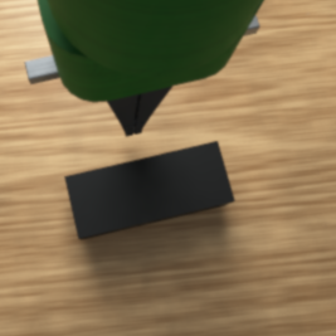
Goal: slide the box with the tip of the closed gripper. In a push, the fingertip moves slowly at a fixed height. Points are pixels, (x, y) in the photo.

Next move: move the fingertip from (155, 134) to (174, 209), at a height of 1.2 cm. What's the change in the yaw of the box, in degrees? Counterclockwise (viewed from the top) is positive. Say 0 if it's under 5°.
-36
